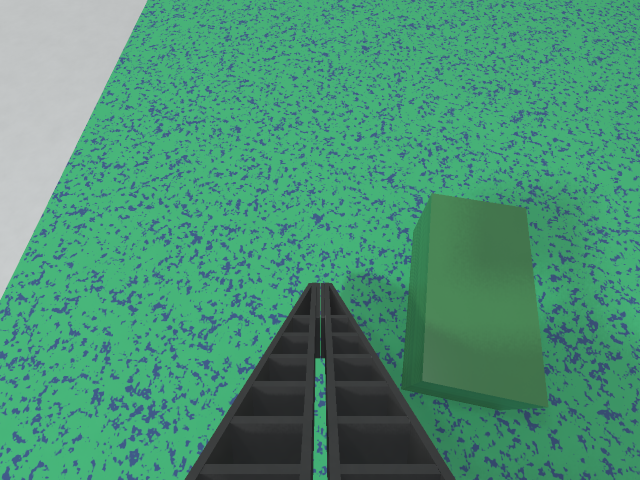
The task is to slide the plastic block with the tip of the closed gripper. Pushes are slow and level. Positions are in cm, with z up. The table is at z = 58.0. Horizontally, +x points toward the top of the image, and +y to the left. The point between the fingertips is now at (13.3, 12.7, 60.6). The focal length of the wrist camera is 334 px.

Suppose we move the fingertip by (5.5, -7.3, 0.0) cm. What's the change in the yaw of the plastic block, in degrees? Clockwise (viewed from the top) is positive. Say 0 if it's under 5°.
30

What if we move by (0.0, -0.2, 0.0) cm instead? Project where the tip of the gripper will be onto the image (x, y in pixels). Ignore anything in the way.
(324, 300)

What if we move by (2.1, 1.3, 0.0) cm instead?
(292, 256)
